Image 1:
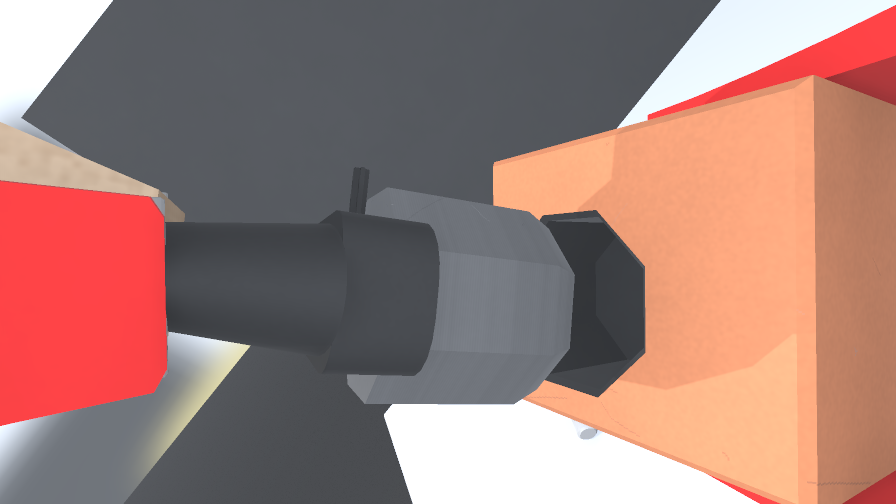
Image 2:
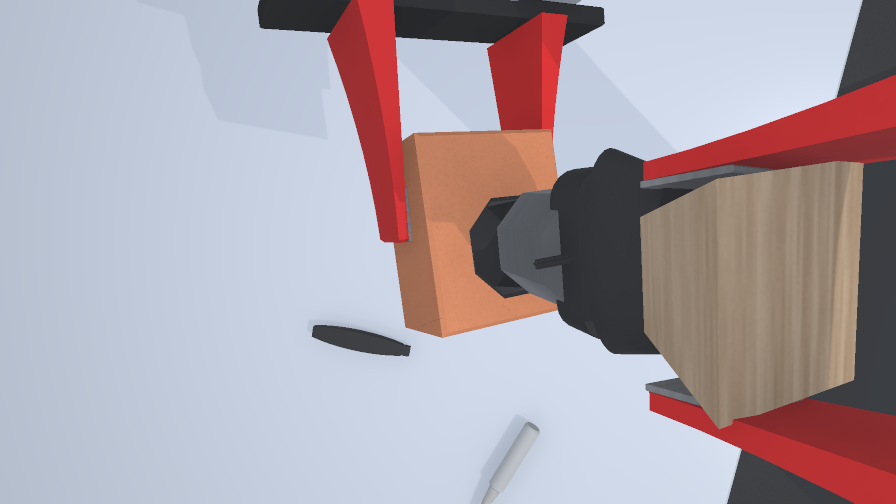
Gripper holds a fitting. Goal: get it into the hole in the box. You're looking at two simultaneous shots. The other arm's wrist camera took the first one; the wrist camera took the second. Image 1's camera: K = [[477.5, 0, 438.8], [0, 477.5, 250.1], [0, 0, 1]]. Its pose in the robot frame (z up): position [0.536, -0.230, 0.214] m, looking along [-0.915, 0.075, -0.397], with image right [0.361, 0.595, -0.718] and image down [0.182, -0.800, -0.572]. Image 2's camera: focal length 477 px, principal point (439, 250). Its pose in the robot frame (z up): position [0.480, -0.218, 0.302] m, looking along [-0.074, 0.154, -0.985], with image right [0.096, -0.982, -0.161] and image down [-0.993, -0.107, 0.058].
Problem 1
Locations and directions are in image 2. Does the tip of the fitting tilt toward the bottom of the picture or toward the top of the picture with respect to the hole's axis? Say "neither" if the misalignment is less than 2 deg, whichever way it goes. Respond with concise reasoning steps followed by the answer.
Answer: Tip at (536, 239)
50 mm back along its center line: (688, 269)
If it were straight, that would be at (711, 221)
The difference has a component of 45.3 px toward the bottom of the picture
At about 5.74 px/mm, that's 45.3 / 5.74 = 7.9 mm
Its back end leans asin(7.9 / 50) = 9° that way, so its tip points toward the top of the picture
Answer: up
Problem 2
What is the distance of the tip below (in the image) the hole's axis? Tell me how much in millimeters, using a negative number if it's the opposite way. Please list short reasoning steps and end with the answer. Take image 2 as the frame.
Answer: Tip at (536, 239), hole at (515, 245)
Gap along the axis ≈ 10.3 mm
Pushed straight in, it lands at (514, 241)
Its miss has a component of 4.3 px toward the top of the picture
Scale that way ≈ 3.45 px/mm
Offset = 4.3 / 3.45 = 1.2 mm
Answer: -1.2
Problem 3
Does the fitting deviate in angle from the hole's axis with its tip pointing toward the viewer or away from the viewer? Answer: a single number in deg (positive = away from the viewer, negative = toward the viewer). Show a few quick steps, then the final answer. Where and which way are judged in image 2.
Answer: Tip at (536, 239)
50 mm back along its center line: (688, 269)
If it were straight, that would be at (711, 221)
The difference has a component of 22.5 px toward the viewer
At about 3.81 px/mm, that's 22.5 / 3.81 = 5.9 mm
Its back end leans asin(5.9 / 50) = 7° that way, so its tip points away from the viewer
Answer: 7
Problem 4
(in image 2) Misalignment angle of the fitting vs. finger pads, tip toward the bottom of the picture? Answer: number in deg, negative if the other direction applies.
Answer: -9
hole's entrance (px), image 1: (568, 300)
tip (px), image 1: (525, 305)
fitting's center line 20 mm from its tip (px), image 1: (398, 294)
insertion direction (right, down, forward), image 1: [0.86, -0.01, 0.50]
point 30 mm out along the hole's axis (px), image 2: (589, 239)
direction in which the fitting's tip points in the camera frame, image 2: [-0.33, -0.13, 0.93]
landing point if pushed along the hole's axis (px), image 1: (574, 301)
